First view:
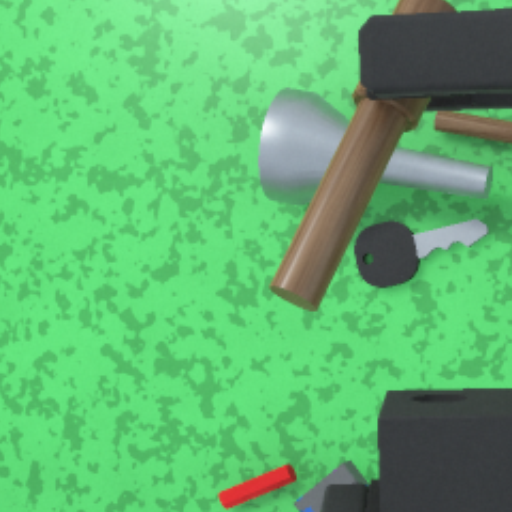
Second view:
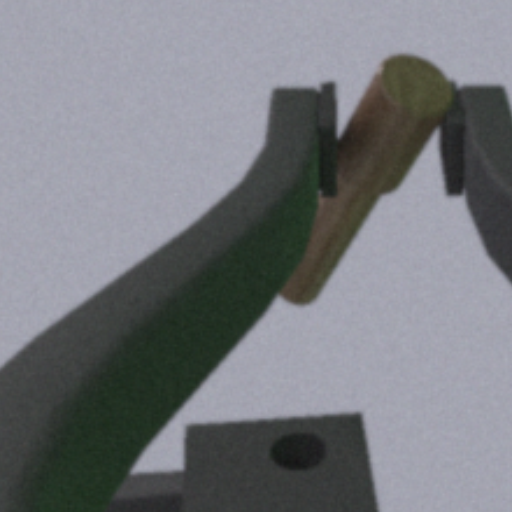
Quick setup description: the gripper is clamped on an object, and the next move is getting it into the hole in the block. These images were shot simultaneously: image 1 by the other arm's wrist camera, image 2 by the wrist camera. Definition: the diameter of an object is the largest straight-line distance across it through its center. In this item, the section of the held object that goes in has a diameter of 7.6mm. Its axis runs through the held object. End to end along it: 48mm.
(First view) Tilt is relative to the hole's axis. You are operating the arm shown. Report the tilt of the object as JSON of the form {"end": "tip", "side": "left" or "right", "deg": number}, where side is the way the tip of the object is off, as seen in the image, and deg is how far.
{"end": "tip", "side": "left", "deg": 27}

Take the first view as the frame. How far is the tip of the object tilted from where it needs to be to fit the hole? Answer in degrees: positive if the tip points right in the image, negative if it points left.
-27°

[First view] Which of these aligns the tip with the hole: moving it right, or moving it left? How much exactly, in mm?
right, 20 mm

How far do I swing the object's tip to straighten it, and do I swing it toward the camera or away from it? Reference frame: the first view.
18°, away from the camera

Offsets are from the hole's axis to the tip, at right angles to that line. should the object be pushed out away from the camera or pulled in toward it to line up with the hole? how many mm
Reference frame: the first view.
pulled in toward the camera, 3 mm

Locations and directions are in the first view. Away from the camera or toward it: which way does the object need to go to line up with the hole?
toward
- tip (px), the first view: (293, 298)
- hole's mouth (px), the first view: (439, 398)
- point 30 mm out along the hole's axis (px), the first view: (435, 184)
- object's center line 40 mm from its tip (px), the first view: (409, 59)
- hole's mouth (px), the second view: (298, 451)
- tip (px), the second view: (296, 283)
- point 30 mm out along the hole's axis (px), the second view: (292, 266)
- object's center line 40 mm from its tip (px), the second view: (392, 123)
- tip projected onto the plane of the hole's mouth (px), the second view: (299, 364)
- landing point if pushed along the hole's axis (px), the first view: (297, 399)
